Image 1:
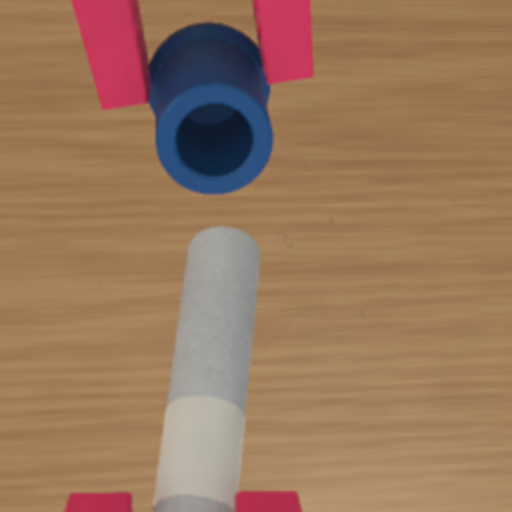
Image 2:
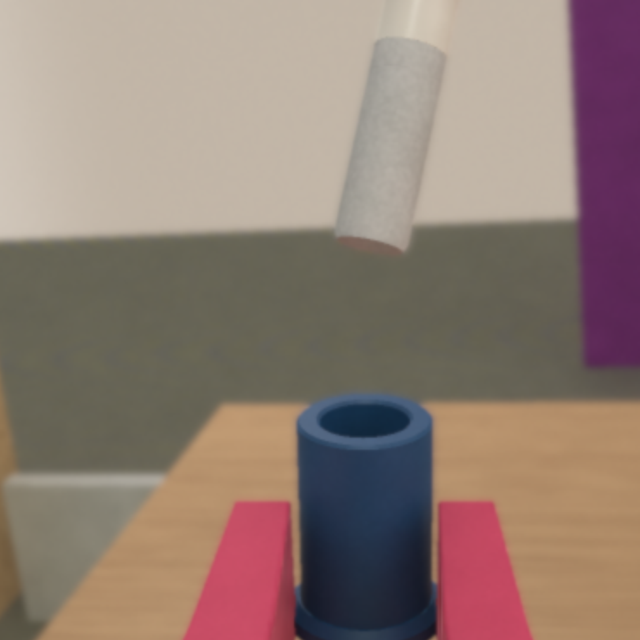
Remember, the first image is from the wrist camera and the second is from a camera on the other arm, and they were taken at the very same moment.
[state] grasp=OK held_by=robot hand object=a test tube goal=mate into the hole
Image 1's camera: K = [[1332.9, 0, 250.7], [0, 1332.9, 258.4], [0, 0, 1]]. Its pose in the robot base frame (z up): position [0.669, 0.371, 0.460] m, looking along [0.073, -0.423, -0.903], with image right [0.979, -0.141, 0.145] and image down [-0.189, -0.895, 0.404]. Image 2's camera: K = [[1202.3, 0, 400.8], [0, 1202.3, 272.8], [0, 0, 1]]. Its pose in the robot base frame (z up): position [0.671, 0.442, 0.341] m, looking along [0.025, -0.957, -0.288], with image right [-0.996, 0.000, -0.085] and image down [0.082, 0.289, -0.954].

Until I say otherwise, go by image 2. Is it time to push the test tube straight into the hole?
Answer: No. Tilt the test tube's back end 12.2° left and 26.6° towards the camera, pivoting on its tip. Shift the test tube 0.8 mm left and 7.4 mm towards the camera. Then push it straight in.
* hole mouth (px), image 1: [214, 141]
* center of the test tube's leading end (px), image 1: [224, 246]
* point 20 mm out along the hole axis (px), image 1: [220, 195]
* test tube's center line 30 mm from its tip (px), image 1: [201, 450]
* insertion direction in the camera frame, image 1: [-0.06, -0.42, 0.90]
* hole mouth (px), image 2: [364, 417]
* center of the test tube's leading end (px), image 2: [369, 246]
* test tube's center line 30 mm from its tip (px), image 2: [417, 19]
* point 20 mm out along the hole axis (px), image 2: [363, 259]
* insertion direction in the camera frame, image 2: [0.00, 0.96, 0.28]
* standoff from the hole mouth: 19.6 mm
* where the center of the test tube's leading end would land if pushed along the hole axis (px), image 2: [370, 394]
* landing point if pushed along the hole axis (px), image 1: [218, 190]
